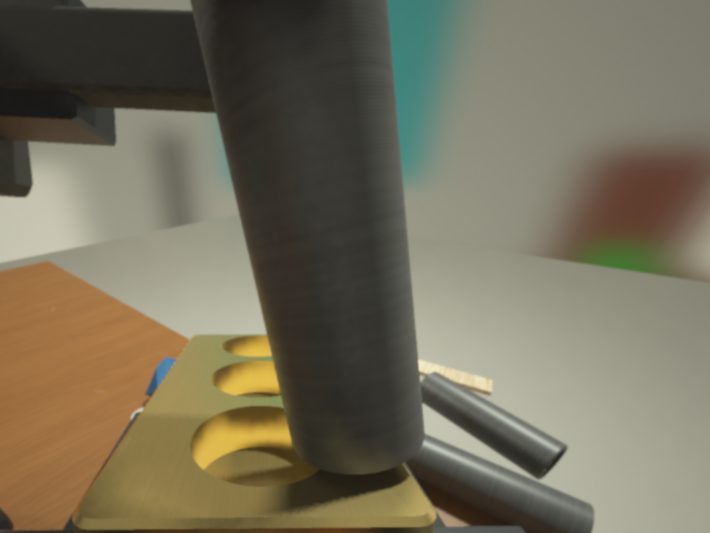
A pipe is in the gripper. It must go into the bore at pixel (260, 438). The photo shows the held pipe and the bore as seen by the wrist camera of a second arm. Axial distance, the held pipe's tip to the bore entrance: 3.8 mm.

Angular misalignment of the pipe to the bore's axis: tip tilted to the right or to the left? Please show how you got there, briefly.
Tip at (353, 430)
50 mm back along its center line: (318, 211)
If it were straight, that would be at (375, 204)
The difference has a component of 57.7 px to the left
At about 5.28 px/mm, that's 57.7 / 5.28 = 10.9 mm
Its tail end leans asin(10.9 / 50) = 13° that way, so its tip points to the right
Answer: Right

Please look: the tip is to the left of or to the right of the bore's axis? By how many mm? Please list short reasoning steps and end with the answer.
Tip at (353, 430), bore at (260, 438)
Gap along the axis ≈ 3.8 mm
Pushed straight in, it lands at (352, 444)
Its miss has a component of 91.8 px to the right
Scale that way ≈ 4.09 px/mm
Offset = 91.8 / 4.09 = 22.4 mm
Answer: 22.4 mm right

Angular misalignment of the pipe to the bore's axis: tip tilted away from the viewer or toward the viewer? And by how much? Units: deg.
3° away
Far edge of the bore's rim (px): (270, 406)
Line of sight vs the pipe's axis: 56°
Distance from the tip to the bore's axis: 22.5 mm
